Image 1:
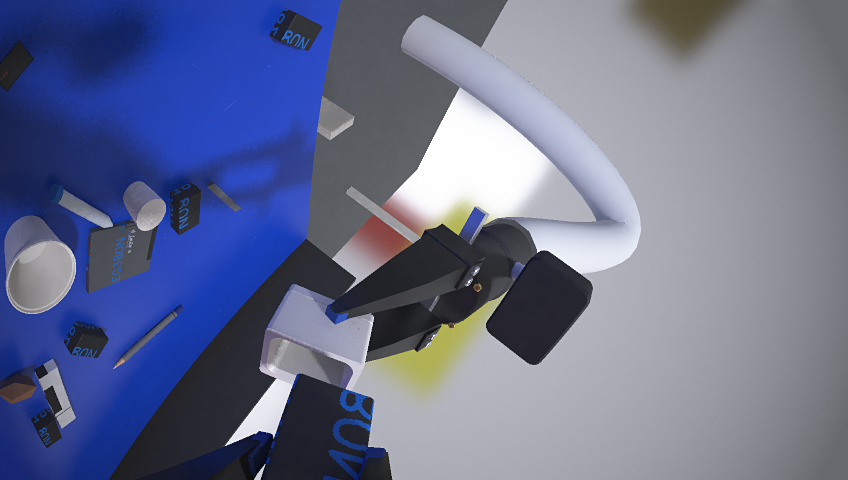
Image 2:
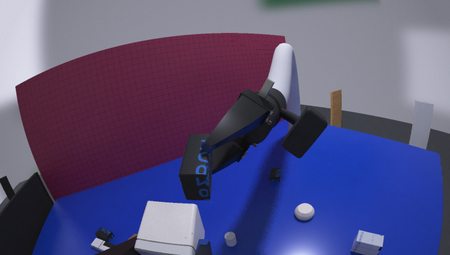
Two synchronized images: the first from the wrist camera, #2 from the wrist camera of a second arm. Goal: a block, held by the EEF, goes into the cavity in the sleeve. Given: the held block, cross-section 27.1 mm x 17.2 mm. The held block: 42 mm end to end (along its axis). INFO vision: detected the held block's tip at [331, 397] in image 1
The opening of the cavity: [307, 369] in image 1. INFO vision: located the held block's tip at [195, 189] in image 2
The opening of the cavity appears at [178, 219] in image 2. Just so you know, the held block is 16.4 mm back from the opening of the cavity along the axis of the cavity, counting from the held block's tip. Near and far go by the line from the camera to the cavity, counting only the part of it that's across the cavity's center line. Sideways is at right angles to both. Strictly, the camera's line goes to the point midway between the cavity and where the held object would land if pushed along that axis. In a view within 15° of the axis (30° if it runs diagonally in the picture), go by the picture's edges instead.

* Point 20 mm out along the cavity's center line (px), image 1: [293, 409]
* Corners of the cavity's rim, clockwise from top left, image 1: [275, 339], [350, 368], [337, 394], [270, 369]
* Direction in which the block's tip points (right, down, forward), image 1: [0.01, -0.48, 0.88]
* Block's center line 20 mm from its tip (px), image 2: [198, 166]
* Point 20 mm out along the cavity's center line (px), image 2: [182, 194]
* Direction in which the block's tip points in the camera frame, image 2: [0.01, 0.57, -0.82]
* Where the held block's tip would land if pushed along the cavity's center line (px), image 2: [192, 211]
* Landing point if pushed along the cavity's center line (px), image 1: [340, 363]

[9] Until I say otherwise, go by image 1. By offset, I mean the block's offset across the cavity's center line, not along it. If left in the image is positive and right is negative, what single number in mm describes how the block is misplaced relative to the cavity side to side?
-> -11.4 mm

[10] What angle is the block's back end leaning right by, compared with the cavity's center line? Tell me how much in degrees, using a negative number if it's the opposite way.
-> 0

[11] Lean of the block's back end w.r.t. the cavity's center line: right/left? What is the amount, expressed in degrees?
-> 0 deg

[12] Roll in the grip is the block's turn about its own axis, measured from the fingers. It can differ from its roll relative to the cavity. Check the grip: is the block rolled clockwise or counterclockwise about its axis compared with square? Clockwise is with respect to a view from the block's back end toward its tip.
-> Clockwise

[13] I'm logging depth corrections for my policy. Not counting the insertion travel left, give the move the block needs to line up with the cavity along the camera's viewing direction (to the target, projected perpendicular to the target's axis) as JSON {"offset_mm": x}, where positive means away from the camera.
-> {"offset_mm": 10.4}

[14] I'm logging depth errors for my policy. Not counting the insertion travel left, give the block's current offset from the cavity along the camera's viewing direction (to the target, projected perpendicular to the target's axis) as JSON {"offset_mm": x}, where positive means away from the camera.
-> {"offset_mm": -10.4}

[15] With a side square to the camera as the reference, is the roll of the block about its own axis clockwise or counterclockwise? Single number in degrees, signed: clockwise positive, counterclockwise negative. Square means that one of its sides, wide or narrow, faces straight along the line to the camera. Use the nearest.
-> +5

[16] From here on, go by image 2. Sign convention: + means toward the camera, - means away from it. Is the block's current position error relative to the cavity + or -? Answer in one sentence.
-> The error is +.

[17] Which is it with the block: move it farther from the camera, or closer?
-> Move it farther from the camera, 13.4 mm.

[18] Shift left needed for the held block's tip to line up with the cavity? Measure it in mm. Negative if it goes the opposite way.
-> +7.5

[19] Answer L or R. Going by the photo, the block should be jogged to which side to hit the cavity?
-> L
